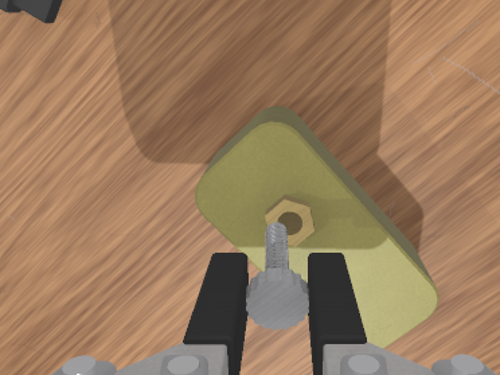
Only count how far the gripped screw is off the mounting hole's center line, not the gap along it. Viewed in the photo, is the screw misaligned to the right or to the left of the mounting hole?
Left
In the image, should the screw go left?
No
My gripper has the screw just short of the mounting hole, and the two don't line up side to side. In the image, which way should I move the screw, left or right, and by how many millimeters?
Right, 3.7 mm
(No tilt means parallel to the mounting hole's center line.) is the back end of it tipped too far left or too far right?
right
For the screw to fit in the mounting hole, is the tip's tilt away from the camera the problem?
No
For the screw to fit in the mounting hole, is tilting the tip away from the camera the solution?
Yes
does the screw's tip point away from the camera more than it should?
no
